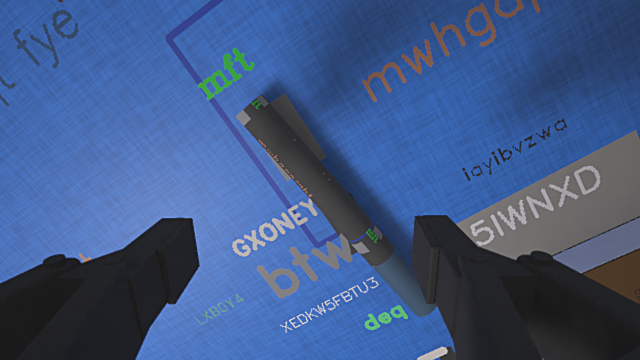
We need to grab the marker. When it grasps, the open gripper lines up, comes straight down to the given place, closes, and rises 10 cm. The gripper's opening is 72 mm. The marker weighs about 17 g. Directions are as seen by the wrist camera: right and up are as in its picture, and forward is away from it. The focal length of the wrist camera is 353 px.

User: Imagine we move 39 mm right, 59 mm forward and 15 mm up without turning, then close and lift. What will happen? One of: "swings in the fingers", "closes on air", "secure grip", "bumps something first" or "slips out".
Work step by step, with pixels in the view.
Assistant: Open fingertips: (315, 191) and (460, 189)
Their height above the table: 4 mm
Way in: a finger hits the marker at (313, 183).
Answer: bumps something first

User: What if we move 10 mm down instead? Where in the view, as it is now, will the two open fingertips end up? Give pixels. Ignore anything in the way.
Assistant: (196, 271) and (412, 270)

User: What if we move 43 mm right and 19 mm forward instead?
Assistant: (324, 233) and (512, 232)

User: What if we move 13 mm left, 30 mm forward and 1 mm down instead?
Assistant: (191, 232) and (362, 231)

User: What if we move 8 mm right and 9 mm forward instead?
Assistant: (226, 238) and (427, 236)

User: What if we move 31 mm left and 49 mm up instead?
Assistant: (104, 95) and (317, 90)

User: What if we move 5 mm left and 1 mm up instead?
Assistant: (181, 239) and (396, 237)
